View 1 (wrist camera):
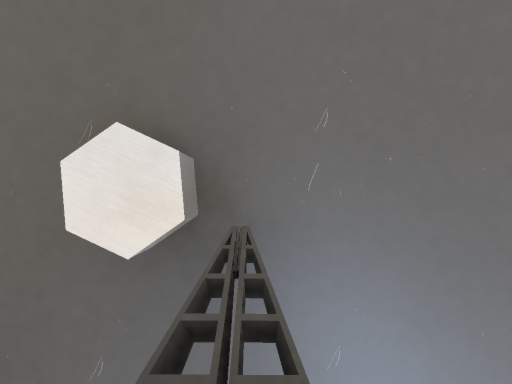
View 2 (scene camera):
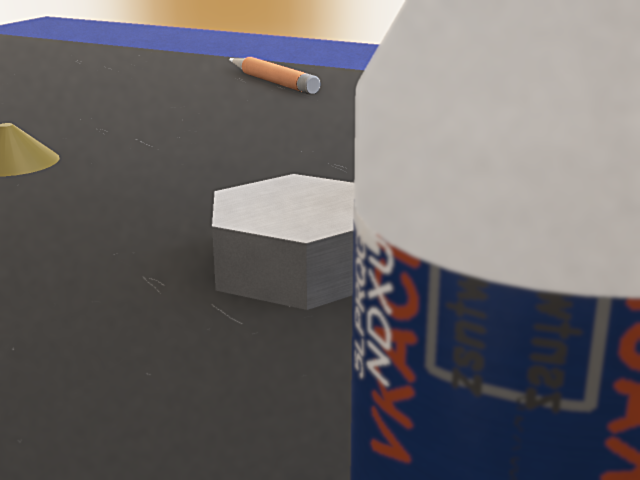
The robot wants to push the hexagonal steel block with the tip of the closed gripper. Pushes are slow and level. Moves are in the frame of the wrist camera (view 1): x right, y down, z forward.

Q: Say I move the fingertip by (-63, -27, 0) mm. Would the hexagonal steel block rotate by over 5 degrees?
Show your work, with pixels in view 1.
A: The push goes from (240, 230) to (137, 186).
In view 1, it goes mostly left.
The center of mass is at (136, 190).
The push's line passes through the center of mass.
Pushing left, through the center of mass, slides it with almost no turn.
Answer: No.
